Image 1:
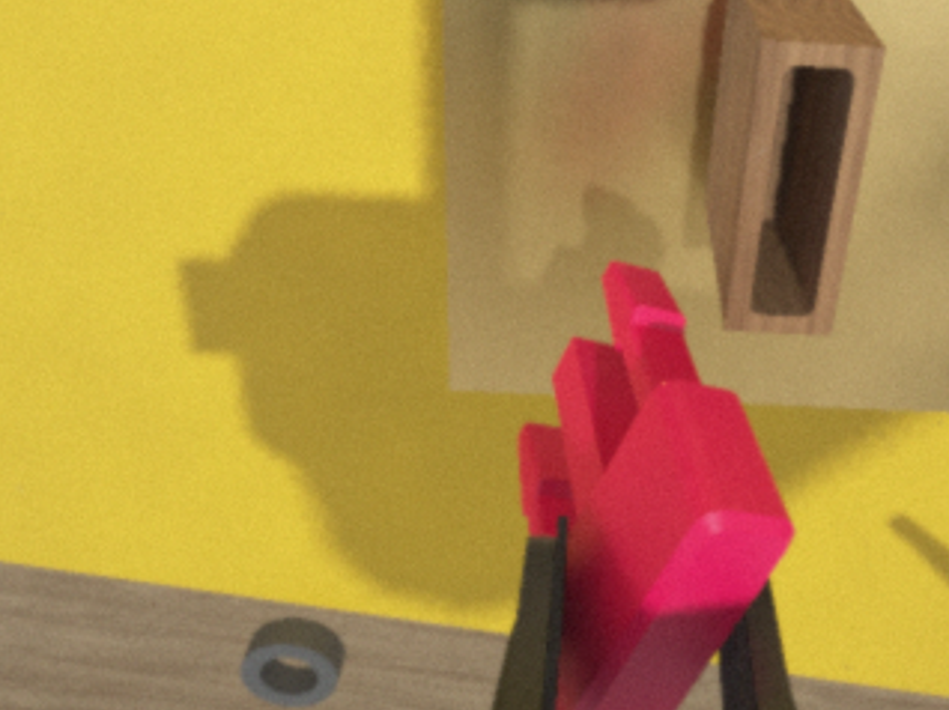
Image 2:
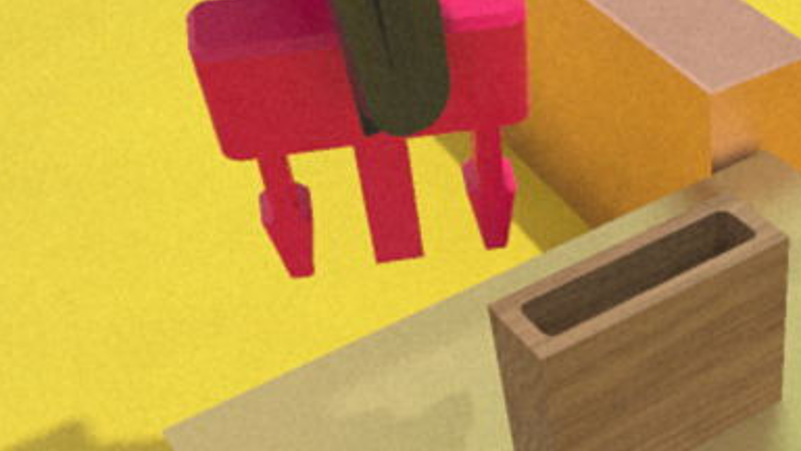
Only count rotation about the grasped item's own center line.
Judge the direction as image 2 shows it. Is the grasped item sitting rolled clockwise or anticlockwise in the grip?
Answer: Clockwise

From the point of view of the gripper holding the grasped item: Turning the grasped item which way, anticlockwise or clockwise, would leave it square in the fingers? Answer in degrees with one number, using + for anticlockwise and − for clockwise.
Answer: 21.8
